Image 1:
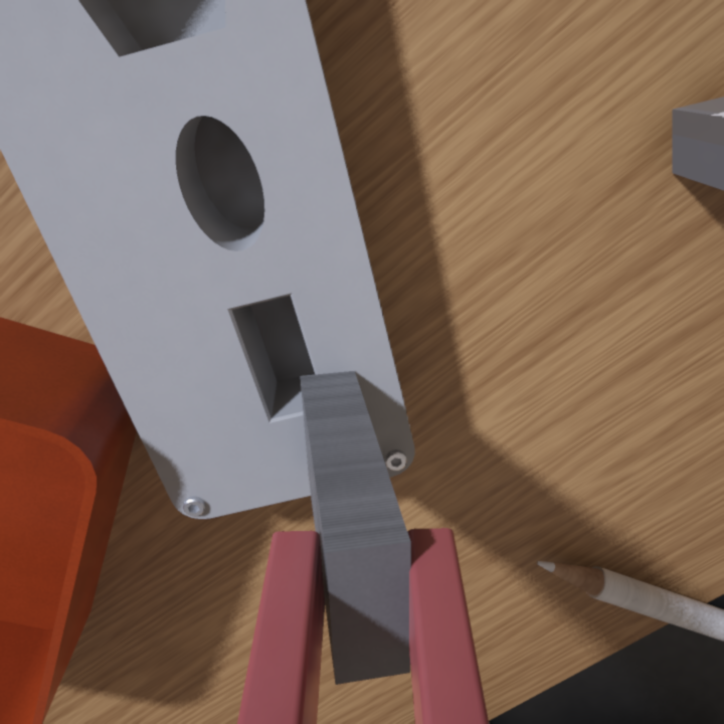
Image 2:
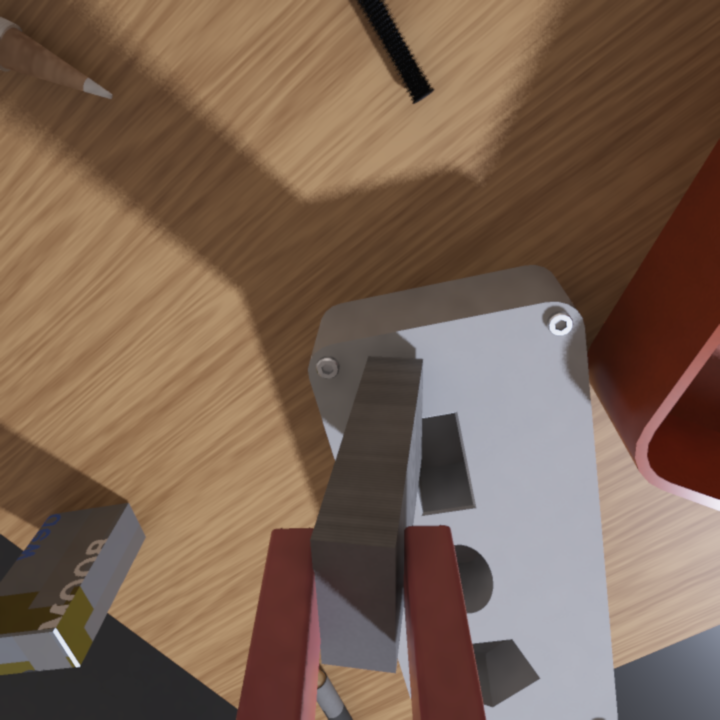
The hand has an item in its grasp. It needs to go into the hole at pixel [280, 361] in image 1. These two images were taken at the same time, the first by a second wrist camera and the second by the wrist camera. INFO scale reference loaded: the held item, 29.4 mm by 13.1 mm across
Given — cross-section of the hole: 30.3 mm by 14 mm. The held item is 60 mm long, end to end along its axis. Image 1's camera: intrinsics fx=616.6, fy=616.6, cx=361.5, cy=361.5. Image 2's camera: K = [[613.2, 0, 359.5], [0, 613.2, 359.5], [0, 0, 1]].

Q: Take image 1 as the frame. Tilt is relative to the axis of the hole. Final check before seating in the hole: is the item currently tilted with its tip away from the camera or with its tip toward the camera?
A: It is tilted with its tip 1.6° away from the camera.

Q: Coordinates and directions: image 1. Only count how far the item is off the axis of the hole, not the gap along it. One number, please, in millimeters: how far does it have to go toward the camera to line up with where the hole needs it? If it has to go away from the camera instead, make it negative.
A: +16.6 mm

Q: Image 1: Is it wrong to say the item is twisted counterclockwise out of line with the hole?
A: Yes

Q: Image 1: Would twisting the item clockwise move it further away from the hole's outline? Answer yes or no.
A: Yes

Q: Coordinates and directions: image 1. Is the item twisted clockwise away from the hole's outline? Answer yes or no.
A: Yes

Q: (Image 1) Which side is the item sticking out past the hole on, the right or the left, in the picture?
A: right

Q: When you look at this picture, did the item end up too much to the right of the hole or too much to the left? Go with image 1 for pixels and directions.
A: right

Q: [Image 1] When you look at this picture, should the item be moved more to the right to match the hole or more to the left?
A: left

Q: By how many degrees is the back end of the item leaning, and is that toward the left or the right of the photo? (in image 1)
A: 5.8°, toward the right.

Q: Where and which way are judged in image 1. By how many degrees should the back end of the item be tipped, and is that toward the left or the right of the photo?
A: 5.8°, toward the left.
